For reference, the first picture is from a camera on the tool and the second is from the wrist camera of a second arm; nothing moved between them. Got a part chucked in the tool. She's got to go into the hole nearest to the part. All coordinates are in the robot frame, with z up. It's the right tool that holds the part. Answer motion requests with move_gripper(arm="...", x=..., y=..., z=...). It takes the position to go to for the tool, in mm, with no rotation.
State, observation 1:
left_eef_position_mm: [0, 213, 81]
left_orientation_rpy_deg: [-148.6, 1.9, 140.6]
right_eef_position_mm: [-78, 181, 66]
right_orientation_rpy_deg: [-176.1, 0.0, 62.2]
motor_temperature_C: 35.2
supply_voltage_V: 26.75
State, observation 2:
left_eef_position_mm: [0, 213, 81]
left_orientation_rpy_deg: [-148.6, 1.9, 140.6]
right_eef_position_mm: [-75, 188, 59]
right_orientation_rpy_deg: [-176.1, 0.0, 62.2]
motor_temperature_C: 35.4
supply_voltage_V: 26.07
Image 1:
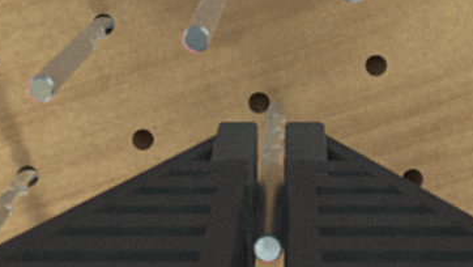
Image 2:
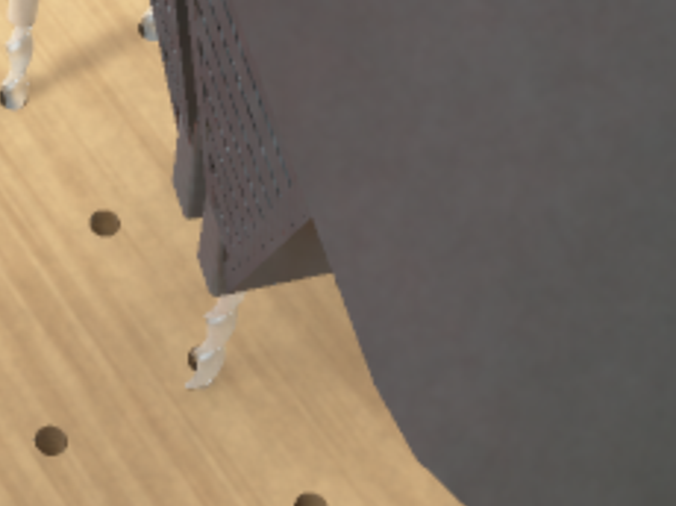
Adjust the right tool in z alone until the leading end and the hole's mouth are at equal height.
move_gripper(arm="right", x=-75, y=188, z=59)
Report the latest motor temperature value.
35.4 C
